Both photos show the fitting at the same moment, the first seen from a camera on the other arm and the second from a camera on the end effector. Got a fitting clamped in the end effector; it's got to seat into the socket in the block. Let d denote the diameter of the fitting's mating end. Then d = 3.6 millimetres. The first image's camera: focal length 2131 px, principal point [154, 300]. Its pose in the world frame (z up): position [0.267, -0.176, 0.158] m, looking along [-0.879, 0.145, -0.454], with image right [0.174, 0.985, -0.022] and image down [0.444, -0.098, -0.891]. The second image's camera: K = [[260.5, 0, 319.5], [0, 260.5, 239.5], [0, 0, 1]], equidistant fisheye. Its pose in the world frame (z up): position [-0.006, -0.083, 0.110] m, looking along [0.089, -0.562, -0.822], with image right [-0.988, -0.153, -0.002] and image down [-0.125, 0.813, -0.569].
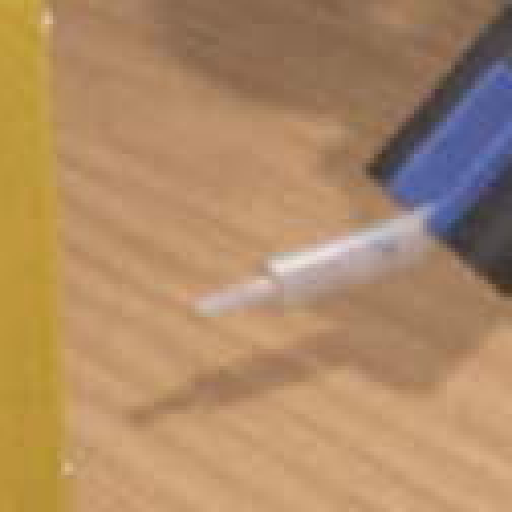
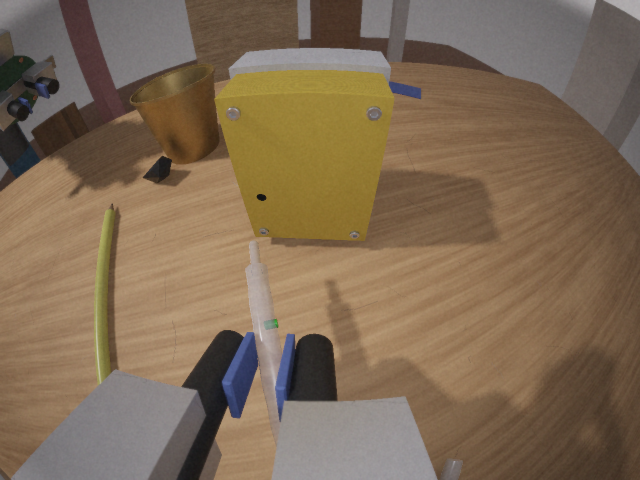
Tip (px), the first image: [193, 313]
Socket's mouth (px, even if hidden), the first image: [45, 310]
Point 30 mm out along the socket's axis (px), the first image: [271, 276]
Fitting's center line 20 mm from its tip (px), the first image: [319, 272]
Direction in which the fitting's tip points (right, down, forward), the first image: [-0.84, 0.27, -0.46]
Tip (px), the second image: [253, 242]
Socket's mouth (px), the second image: [261, 197]
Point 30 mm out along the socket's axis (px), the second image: [245, 262]
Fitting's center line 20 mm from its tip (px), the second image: [259, 291]
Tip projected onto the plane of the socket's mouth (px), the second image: [262, 203]
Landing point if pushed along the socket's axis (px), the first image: [46, 335]

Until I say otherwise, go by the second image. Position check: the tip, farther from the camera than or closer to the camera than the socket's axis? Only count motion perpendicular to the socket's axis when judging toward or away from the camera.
Farther

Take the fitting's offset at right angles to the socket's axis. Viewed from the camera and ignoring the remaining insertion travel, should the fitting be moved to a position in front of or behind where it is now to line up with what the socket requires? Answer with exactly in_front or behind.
in_front

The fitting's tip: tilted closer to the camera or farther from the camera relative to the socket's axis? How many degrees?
6° farther

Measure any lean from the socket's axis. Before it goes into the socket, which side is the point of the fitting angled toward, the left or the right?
It's angled toward the left.

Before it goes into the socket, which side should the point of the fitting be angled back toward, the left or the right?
It should be angled back toward the right.
